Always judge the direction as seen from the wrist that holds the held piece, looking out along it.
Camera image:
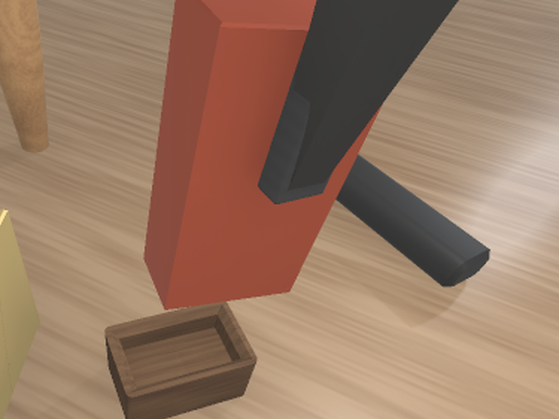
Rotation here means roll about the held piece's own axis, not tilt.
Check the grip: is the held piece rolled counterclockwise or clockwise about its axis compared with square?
clockwise

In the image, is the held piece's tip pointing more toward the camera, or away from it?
away
